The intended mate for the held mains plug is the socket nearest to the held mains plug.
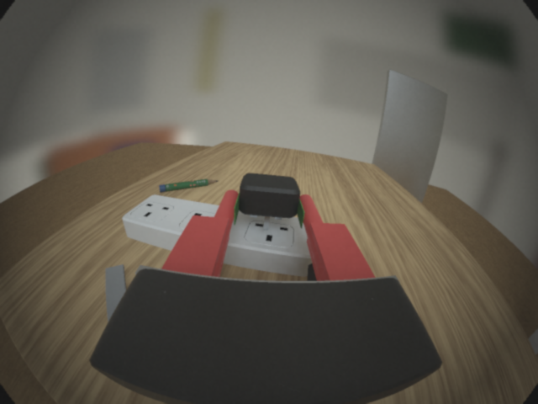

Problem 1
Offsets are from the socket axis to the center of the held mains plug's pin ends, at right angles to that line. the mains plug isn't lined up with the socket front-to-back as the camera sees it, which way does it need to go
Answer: forward, toward the camera
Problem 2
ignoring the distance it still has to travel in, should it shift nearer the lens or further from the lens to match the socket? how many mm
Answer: nearer the lens, 8.7 mm
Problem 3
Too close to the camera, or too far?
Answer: Too far.
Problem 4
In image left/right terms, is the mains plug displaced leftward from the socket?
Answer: Yes
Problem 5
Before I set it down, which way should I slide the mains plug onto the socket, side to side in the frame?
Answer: Right
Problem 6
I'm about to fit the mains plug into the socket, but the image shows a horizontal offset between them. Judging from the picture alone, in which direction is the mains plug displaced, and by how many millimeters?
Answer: Left, 4.8 mm.
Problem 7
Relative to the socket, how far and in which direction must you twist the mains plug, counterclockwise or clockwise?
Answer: Twist it 8° clockwise.
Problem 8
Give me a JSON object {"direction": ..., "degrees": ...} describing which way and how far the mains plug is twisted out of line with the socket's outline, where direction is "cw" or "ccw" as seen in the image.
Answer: {"direction": "ccw", "degrees": 8}
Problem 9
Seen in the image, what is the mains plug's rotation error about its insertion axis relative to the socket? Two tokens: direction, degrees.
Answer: anticlockwise 8
